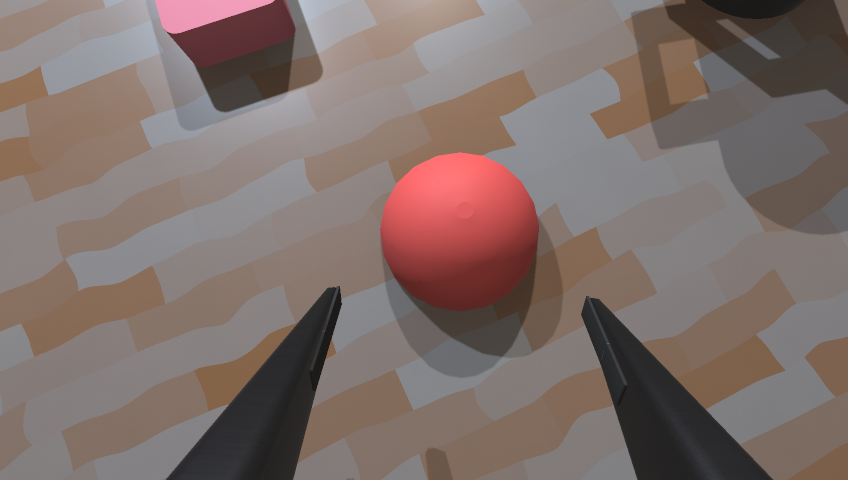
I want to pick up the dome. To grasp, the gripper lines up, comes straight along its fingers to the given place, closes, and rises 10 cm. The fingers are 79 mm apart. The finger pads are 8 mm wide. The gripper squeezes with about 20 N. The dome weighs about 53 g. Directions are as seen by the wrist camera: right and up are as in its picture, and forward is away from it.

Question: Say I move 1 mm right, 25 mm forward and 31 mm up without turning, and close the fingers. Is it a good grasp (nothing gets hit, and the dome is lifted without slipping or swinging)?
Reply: No

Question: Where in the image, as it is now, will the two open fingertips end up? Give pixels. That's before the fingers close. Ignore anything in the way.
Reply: (356, 206) and (562, 213)

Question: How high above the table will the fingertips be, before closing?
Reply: 29 mm
